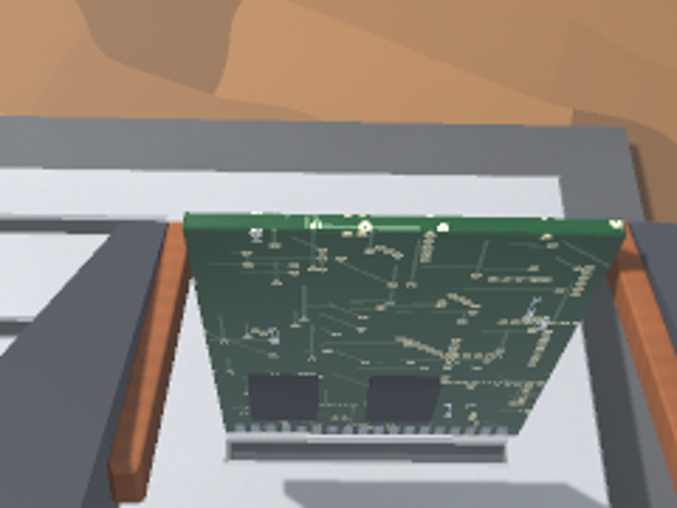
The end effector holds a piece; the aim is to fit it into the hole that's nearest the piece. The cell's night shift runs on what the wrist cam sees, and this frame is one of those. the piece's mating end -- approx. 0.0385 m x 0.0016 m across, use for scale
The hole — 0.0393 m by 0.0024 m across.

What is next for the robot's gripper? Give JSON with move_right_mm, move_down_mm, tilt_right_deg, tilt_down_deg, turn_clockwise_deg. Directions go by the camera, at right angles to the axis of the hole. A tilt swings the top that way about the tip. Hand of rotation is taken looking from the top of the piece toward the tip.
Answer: {"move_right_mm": 0.1, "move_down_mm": -0.2, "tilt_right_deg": 0, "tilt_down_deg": 0, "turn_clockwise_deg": 0}
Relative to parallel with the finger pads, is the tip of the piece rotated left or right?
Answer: left
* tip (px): [372, 428]
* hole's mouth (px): [368, 451]
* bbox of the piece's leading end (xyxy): [226, 420, 516, 436]
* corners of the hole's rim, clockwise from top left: [230, 440], [506, 443], [508, 461], [228, 459]
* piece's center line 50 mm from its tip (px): [396, 278]
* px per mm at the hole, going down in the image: 8.0
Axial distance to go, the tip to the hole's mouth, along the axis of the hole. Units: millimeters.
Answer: Hard to tell from nearly end-on: about 6 to 24 mm. A side view would help.
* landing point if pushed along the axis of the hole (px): [368, 452]
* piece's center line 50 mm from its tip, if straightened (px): [396, 277]
